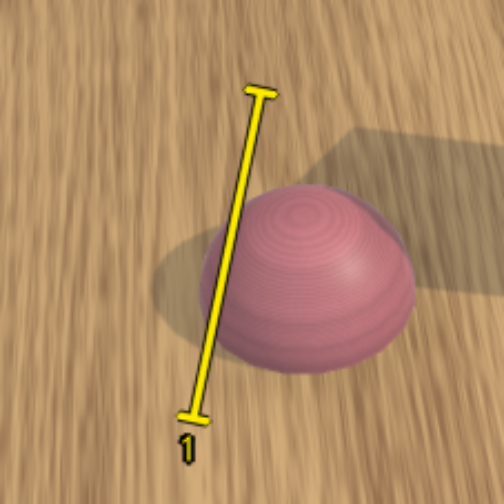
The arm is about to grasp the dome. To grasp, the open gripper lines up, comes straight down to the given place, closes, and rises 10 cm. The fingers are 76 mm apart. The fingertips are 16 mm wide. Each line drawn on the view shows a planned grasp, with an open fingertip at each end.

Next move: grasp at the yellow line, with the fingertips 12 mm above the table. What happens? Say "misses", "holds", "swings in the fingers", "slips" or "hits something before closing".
slips
